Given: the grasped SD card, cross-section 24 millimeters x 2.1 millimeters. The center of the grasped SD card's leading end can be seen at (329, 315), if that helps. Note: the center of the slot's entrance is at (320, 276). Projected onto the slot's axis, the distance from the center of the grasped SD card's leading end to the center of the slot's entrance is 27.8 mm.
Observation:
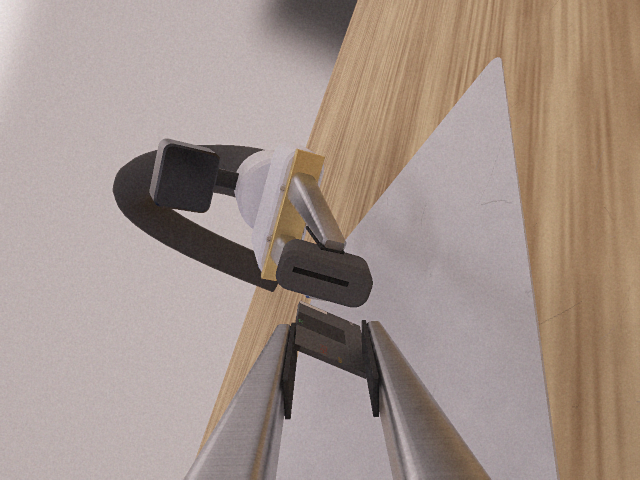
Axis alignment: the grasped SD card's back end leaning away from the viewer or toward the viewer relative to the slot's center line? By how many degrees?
0°
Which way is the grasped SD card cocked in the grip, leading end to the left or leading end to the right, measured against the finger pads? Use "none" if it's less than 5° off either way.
none
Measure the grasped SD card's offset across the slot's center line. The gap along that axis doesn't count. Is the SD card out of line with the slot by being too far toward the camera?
No
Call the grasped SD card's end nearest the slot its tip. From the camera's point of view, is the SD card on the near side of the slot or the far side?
The far side.
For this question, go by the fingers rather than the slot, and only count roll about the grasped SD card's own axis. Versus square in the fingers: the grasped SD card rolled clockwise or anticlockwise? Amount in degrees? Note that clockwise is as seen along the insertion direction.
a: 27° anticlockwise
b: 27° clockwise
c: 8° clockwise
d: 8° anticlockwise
b
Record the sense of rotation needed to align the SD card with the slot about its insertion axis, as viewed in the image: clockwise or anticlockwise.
anticlockwise
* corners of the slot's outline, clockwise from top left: (293, 266), (349, 282), (347, 287), (292, 271)
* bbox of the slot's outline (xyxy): [292, 266, 349, 287]
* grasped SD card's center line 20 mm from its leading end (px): (330, 341)
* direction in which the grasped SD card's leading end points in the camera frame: [0.00, -0.25, 0.97]
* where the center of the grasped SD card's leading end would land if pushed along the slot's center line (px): (328, 287)
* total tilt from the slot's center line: 0°
